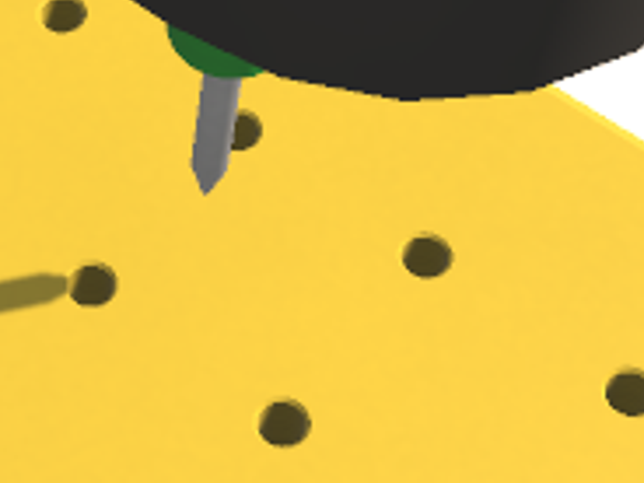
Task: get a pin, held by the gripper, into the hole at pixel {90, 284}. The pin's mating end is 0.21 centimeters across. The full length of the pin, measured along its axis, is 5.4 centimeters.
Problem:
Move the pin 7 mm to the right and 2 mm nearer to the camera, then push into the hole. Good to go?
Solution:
No. That move goes the wrong way. Swing the pin's top 3° to the left, pivoting on its tip. Move the pin 7 mm to the left and 2 mm nearer to the camera. Then push it straight in.
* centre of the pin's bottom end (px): [205, 193]
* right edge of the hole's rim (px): [113, 284]
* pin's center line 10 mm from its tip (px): [219, 94]
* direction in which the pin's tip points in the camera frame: [-0.02, 0.59, 0.80]
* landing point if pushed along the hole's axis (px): [202, 258]
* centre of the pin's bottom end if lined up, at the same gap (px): [88, 219]
